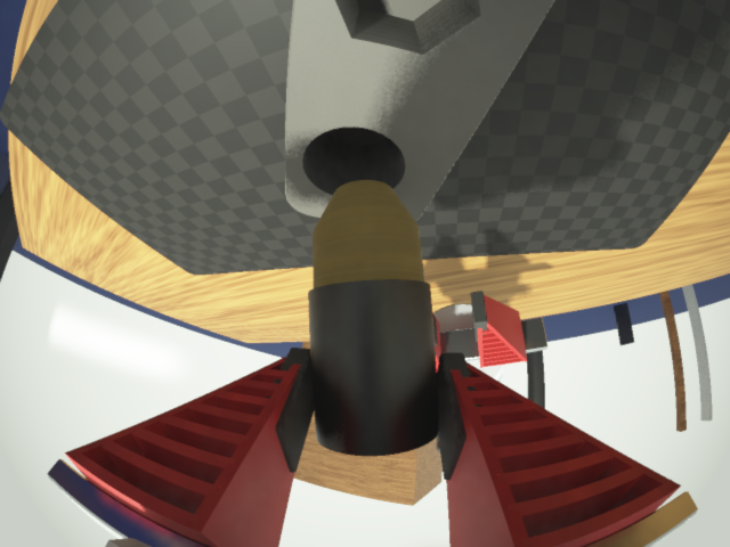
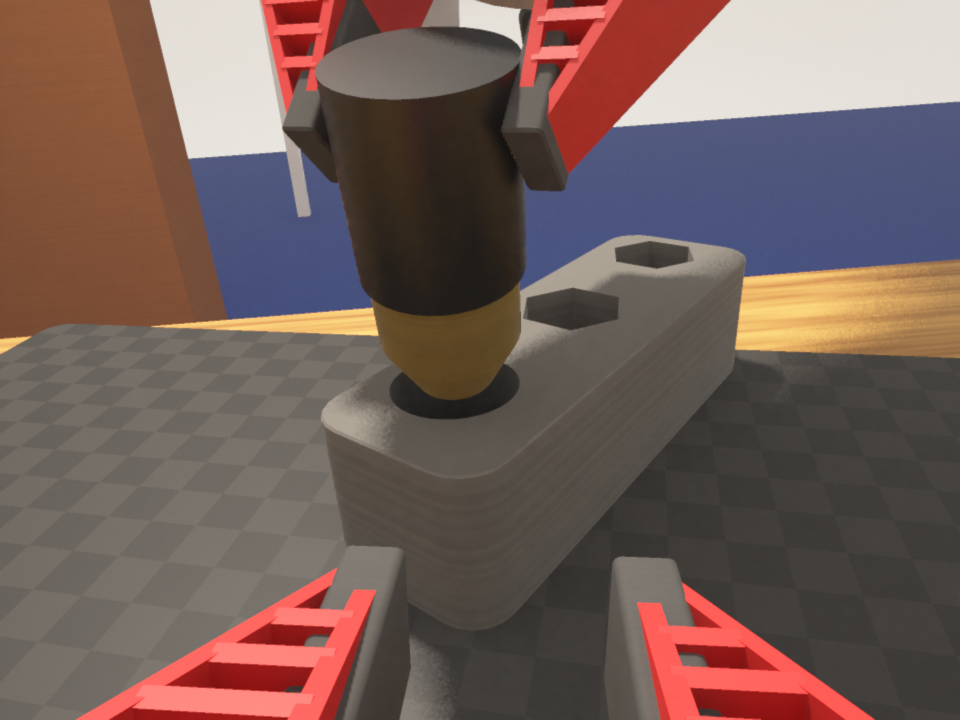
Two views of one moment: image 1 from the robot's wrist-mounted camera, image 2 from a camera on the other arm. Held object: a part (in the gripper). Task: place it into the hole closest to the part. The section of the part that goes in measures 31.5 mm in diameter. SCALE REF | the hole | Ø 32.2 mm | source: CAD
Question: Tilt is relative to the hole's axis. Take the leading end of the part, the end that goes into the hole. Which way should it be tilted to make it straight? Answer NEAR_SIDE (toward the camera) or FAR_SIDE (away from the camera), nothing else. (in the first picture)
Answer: FAR_SIDE
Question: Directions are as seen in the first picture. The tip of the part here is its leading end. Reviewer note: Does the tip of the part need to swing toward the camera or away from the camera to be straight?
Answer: The tip needs to swing 13° away from the camera.
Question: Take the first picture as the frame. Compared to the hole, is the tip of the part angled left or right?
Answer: Left.
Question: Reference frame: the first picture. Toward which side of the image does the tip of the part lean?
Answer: Left
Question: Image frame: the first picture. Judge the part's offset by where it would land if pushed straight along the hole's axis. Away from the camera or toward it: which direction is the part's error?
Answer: Away from the camera.
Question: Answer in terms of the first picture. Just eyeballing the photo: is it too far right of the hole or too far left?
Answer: It's too far right.
